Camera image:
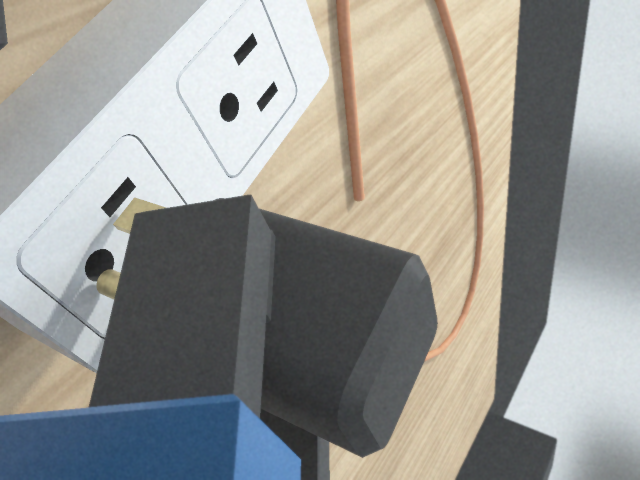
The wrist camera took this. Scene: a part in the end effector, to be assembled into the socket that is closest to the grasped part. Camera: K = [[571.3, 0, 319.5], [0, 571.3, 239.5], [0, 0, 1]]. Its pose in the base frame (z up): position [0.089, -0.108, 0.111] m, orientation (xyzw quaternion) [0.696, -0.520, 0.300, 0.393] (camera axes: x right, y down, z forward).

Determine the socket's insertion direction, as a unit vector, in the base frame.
[0.00, 0.00, -1.00]

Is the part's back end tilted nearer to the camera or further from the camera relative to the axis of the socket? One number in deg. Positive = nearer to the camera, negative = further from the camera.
-4

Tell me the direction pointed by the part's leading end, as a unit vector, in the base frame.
[0.02, 0.07, -1.00]

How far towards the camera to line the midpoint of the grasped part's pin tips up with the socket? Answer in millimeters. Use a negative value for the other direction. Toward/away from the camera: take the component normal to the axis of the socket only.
1

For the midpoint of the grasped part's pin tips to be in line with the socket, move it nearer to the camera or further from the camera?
Nearer

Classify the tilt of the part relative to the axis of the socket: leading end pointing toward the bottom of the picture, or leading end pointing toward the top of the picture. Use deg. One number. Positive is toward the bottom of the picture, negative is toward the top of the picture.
0

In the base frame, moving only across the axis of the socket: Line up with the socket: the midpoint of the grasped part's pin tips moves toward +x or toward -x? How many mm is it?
2 mm +x

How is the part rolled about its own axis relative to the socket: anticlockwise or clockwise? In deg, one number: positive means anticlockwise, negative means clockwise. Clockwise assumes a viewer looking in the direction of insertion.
1

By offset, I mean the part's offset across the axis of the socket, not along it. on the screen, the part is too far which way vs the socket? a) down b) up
a

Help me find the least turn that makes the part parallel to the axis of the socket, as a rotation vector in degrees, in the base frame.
[-4, 1, 0]

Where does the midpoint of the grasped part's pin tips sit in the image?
[125, 255]

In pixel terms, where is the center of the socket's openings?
[120, 240]

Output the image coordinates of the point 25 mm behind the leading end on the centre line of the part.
[232, 296]

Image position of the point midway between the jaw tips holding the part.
[248, 281]

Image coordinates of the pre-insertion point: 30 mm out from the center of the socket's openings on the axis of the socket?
[244, 285]

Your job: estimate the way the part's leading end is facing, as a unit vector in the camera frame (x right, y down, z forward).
[-0.85, -0.26, 0.45]

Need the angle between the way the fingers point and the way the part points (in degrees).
62

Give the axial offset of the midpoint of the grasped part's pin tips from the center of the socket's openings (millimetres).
2

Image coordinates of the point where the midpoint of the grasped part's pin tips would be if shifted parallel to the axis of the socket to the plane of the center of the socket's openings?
[119, 252]
